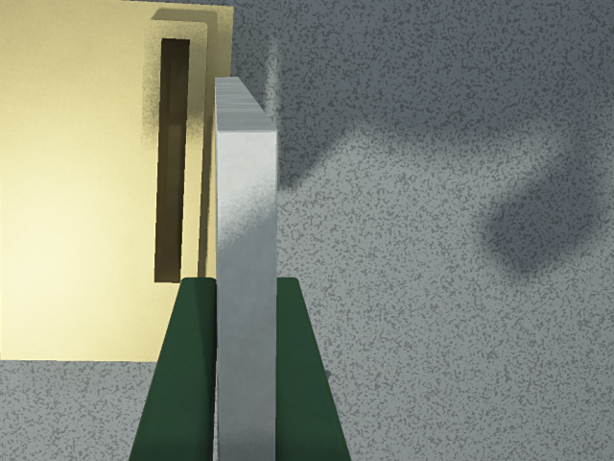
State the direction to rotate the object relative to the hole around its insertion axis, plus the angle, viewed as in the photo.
clockwise, 3°

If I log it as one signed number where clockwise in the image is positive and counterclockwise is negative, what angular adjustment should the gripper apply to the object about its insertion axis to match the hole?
3°

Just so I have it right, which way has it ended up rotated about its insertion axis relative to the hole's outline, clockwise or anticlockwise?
Anticlockwise

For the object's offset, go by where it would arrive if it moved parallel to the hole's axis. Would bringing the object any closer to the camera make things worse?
No

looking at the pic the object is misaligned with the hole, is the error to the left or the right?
to the right

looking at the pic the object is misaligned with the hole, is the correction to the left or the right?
to the left
